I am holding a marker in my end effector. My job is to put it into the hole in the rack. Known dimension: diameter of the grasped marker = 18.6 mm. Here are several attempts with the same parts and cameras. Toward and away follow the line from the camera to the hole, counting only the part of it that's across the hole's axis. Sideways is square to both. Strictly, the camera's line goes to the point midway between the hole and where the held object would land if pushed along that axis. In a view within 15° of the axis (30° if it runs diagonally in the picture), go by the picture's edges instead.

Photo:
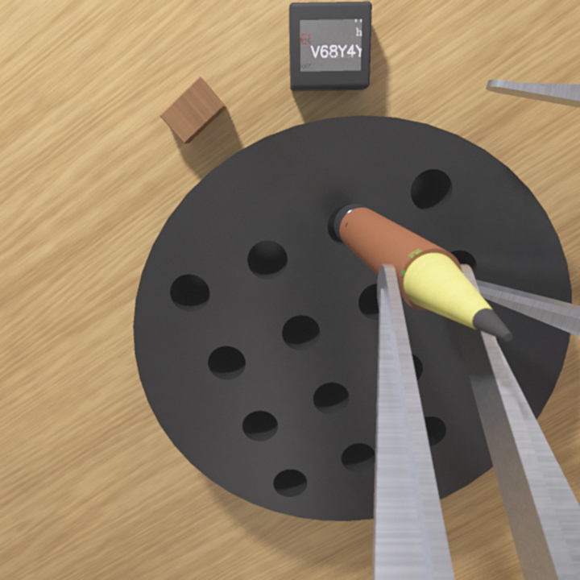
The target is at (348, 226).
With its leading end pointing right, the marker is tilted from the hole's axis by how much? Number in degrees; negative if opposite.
-5
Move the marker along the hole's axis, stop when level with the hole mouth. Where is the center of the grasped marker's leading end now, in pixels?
(345, 214)

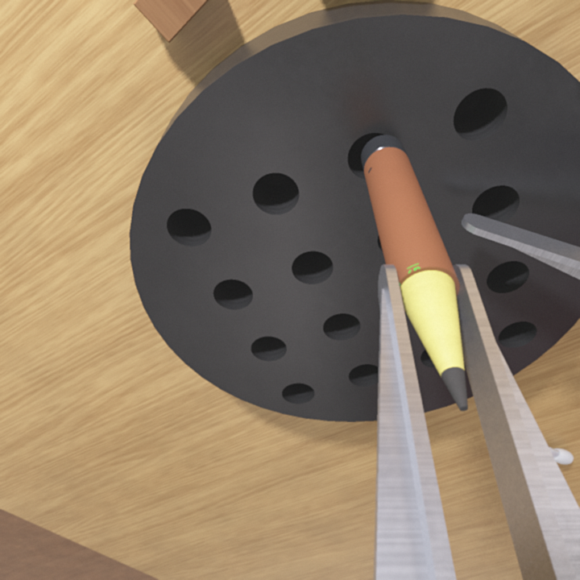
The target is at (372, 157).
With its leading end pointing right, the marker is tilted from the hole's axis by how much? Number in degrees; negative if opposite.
1
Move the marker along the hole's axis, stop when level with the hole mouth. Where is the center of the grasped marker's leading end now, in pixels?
(382, 154)

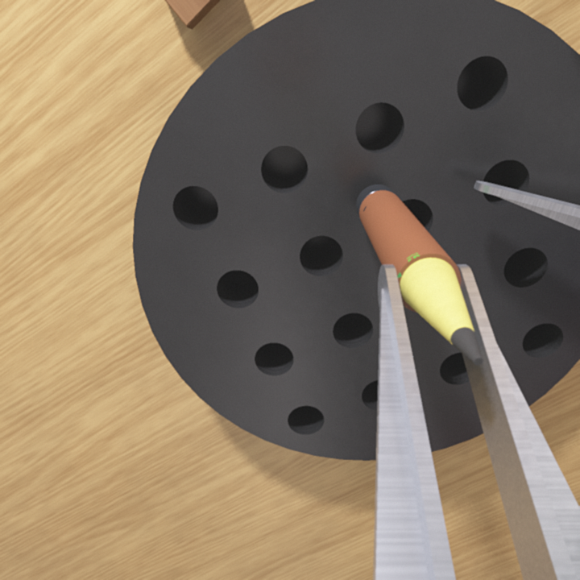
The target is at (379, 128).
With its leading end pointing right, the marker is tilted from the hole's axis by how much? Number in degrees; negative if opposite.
0
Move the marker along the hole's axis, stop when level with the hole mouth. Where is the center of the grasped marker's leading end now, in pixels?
(373, 200)

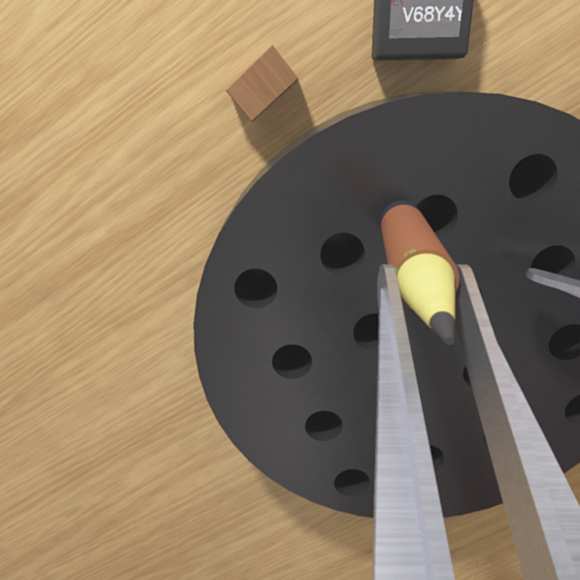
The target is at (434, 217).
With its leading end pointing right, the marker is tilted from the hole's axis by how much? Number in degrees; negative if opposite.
8
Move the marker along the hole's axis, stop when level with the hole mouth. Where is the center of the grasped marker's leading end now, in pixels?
(399, 219)

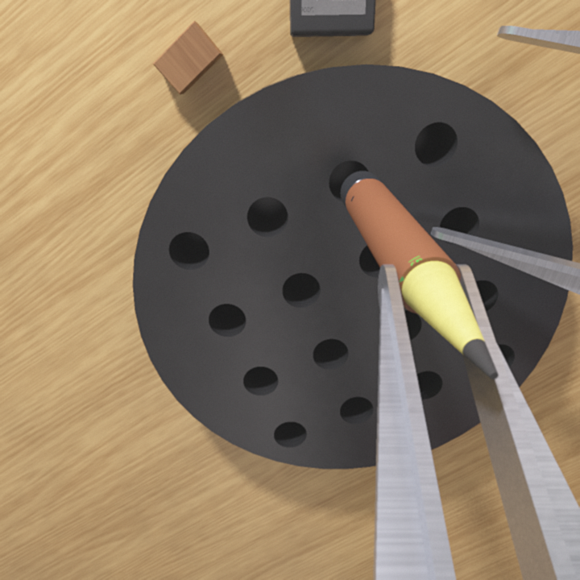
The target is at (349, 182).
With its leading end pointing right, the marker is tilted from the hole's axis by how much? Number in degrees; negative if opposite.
-3
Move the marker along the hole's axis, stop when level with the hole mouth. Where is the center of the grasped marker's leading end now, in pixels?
(350, 178)

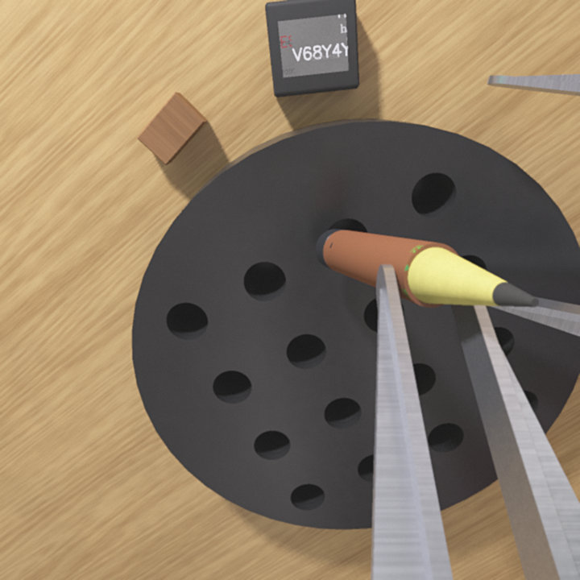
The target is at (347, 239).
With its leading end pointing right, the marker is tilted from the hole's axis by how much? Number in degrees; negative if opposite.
-15
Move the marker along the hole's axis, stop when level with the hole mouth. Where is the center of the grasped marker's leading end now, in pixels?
(331, 241)

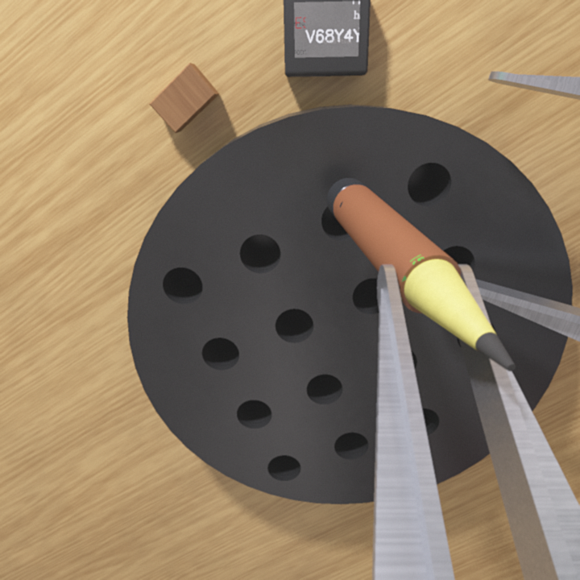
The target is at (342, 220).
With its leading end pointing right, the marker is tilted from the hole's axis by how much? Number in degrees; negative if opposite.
-10
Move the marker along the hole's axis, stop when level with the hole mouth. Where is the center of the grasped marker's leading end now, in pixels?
(341, 188)

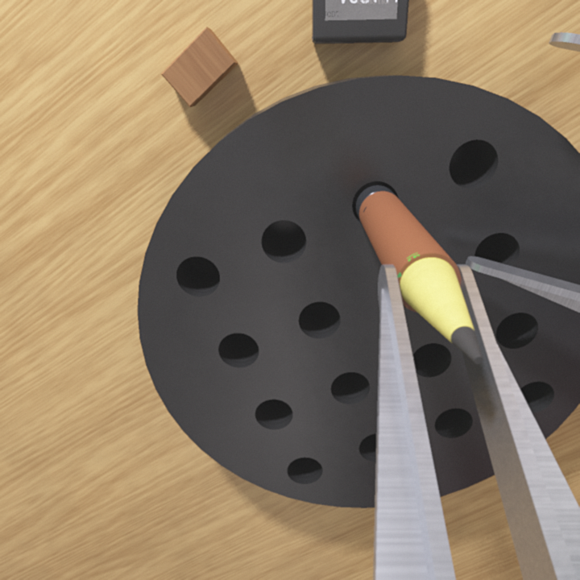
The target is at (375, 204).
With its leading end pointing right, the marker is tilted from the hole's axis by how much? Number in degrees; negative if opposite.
0
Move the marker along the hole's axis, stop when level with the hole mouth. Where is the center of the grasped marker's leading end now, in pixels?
(375, 204)
